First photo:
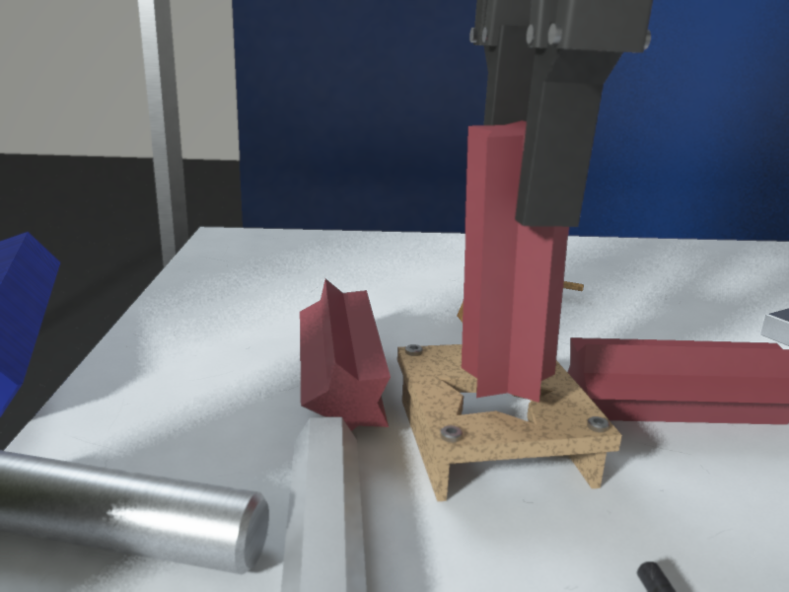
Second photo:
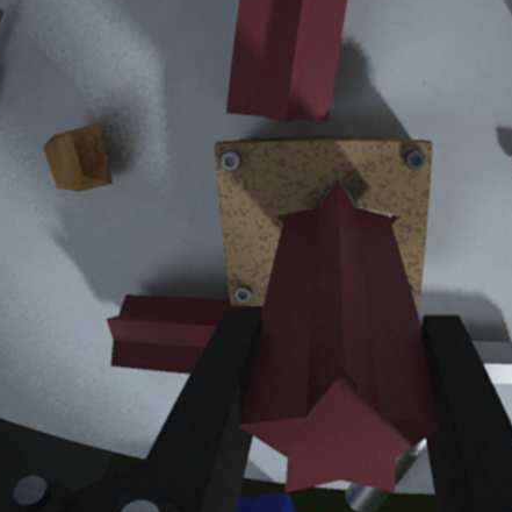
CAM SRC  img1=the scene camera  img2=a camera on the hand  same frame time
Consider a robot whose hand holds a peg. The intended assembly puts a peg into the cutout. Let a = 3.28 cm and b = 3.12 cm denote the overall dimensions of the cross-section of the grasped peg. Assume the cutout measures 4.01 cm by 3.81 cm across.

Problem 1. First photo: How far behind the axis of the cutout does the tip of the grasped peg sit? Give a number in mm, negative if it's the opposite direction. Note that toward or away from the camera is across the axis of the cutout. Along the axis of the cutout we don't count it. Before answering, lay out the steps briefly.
The first photo: tip at (507, 378), cutout at (496, 392)
The second photo: tip at (336, 230), cutout at (337, 234)
Let g be the gap along the axis, d the offset away from the first photo's camera, and s the offset to the right in the first photo
s ≈ 3.4 mm
In the first photo it looks 5.3 mm out along the axis: 0.88 g + 0.48 d = 5.3
In the second photo it looks -0.3 mm across the axis (right is positive): -0.94 d + 0.33 s = -0.3
Solving: g = 5.2 mm, d = 1.5 mm
Final answer: 1.5
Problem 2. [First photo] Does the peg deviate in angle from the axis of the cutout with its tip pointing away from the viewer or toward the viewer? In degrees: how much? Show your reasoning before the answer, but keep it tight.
If it were straight, the peg would be seen about 62° from end-on
It's seen about 60° from end-on
Its rear end leans 62 - 60 = 2° toward the viewer, so its tip points away from the viewer
Final answer: away, 2°
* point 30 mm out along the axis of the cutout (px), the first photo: (504, 313)
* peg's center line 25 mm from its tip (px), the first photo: (511, 313)
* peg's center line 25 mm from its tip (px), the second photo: (337, 267)
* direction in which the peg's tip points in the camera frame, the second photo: [0.00, -0.50, 0.86]
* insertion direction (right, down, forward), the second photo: [0.02, -0.46, 0.89]
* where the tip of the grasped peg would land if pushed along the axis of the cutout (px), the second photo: (337, 224)
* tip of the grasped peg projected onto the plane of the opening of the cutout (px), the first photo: (506, 392)
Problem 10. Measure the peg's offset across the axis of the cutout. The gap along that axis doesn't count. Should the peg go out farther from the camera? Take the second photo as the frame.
Yes
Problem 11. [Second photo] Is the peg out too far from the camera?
No
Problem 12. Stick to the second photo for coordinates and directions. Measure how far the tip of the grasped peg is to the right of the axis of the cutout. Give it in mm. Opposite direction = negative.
-0.3
